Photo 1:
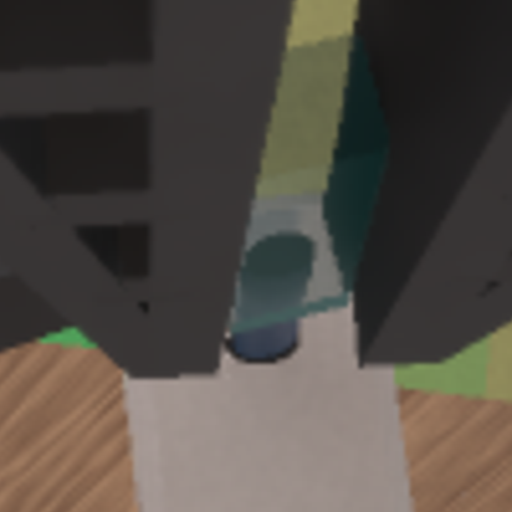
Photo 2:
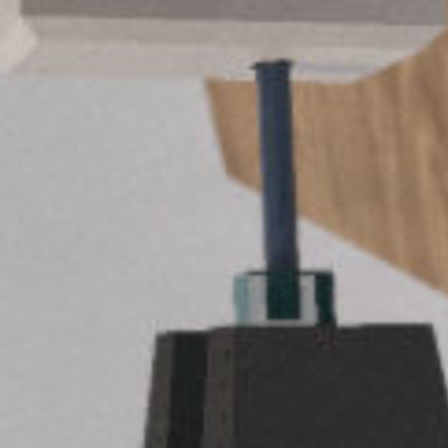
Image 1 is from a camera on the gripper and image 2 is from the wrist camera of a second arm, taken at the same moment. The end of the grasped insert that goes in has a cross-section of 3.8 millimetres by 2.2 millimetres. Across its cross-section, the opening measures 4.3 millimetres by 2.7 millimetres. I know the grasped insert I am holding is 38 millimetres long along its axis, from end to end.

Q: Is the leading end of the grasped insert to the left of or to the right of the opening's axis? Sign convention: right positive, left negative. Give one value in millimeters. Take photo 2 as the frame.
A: 0.0

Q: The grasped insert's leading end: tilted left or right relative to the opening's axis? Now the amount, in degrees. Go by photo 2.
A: 0°

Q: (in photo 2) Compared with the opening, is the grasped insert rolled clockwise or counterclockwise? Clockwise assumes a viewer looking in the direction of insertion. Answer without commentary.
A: Counterclockwise

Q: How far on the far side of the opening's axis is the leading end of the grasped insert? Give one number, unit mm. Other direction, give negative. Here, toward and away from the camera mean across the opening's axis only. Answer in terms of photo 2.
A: +0.1

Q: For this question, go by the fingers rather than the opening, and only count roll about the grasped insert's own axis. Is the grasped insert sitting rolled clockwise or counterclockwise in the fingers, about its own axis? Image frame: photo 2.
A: Counterclockwise
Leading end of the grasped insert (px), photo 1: (264, 339)
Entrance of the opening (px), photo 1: (262, 341)
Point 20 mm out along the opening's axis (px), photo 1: (280, 236)
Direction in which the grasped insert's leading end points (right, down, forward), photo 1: [0.04, 0.23, 0.97]
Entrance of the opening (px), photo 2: (272, 65)
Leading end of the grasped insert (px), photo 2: (273, 67)
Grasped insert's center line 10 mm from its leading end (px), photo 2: (279, 218)
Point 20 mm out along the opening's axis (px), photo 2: (286, 374)
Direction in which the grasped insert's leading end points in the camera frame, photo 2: [-0.01, -0.97, 0.24]
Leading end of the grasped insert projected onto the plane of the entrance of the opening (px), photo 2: (273, 65)
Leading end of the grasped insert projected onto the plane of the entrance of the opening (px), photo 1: (264, 340)
